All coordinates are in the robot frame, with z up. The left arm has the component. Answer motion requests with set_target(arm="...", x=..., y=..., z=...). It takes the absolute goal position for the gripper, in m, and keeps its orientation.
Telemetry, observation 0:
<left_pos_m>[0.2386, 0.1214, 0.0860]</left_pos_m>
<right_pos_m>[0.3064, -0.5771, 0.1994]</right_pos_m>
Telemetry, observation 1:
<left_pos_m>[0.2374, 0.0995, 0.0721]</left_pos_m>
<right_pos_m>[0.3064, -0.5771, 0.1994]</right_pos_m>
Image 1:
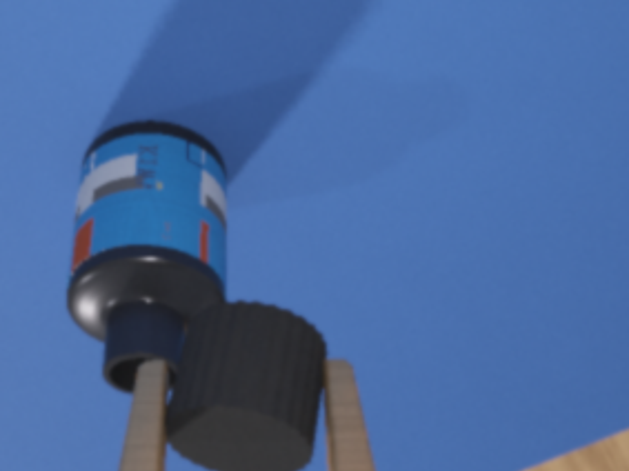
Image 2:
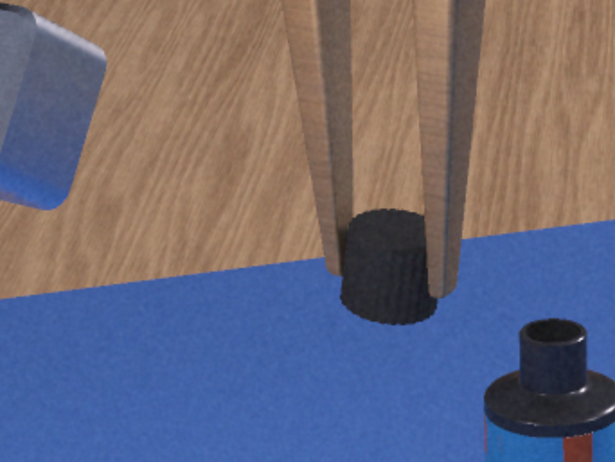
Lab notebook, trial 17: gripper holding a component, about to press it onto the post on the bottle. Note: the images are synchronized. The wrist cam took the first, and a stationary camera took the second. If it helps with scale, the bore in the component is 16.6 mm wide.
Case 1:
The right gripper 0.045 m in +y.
set_target(arm="right", x=0.3064, y=-0.5321, z=0.1994)
